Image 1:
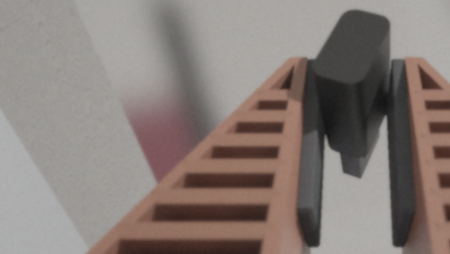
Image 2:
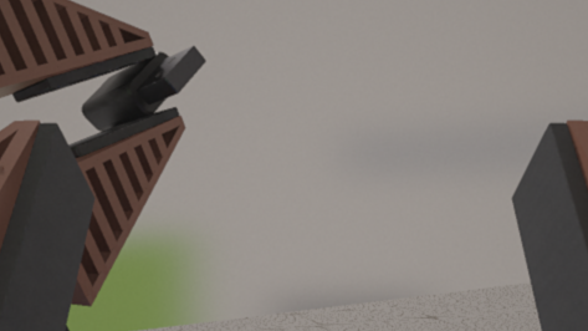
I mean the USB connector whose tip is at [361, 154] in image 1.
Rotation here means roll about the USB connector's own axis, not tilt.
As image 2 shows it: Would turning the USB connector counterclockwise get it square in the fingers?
no
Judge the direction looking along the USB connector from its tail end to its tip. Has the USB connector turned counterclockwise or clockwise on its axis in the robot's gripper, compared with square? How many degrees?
clockwise, 22.1°
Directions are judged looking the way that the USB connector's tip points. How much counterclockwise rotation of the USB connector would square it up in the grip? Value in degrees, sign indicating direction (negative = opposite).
22.1
